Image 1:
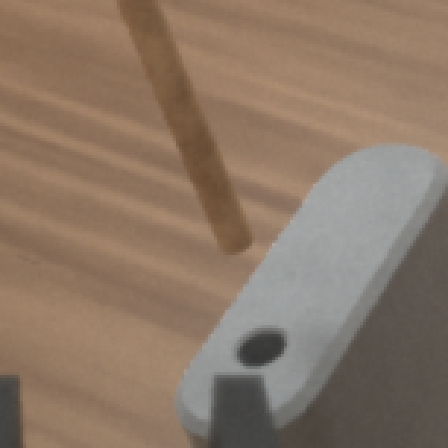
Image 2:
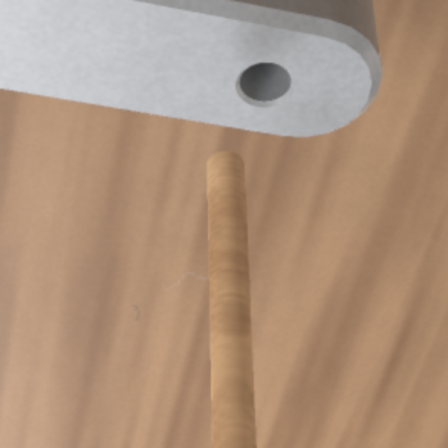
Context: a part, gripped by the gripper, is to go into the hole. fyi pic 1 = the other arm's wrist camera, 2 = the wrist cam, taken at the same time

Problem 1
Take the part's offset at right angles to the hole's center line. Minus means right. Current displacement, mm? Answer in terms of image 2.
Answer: 4.7 mm

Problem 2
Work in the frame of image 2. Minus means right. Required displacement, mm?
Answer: -4.7 mm
